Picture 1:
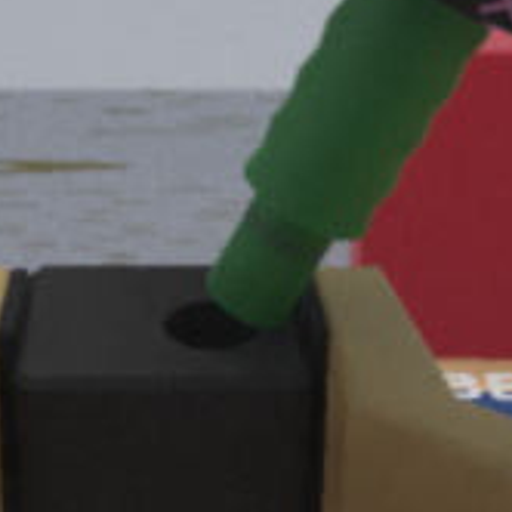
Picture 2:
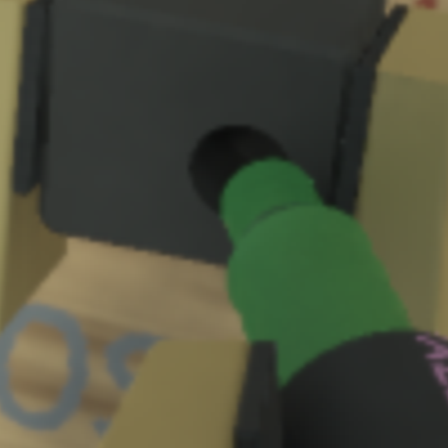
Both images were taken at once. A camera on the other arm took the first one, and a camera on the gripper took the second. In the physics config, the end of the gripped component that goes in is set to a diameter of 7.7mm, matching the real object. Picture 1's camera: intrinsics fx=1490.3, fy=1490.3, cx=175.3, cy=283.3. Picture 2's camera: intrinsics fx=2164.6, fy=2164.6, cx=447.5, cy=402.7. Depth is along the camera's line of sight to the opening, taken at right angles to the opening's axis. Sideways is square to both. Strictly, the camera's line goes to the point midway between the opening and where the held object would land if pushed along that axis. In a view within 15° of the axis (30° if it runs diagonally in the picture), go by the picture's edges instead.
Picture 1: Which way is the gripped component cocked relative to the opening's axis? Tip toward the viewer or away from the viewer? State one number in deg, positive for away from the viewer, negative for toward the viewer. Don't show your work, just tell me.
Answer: 0
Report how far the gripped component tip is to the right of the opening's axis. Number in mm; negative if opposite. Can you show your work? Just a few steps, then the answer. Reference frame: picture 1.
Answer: Tip at (244, 301), opening at (212, 325)
Gap along the axis ≈ 2.7 mm
Pushed straight in, it lands at (243, 327)
Its miss has a component of 31.3 px to the right
Scale that way ≈ 11.38 px/mm
Offset = 31.3 / 11.38 = 2.8 mm
Final answer: 2.8
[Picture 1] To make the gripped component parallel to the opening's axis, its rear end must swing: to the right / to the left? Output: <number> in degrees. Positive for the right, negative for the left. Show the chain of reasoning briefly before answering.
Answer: Tip at (244, 301)
20 mm back along its center line: (358, 109)
If it were straight, that would be at (250, 83)
The difference has a component of 108.9 px to the right
At about 12.41 px/mm, that's 108.9 / 12.41 = 8.8 mm
Its rear end leans asin(8.8 / 20) = 26° that way, so its tip points to the left
Final answer: -26
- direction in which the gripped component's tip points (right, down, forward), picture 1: [-0.44, 0.78, 0.45]
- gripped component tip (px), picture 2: (266, 199)
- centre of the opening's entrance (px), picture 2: (241, 173)
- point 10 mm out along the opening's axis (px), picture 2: (213, 228)
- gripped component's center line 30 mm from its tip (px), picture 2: (368, 413)
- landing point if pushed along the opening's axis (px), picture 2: (273, 185)
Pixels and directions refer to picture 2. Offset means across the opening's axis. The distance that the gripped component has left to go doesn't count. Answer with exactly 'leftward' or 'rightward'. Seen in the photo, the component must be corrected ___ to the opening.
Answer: leftward
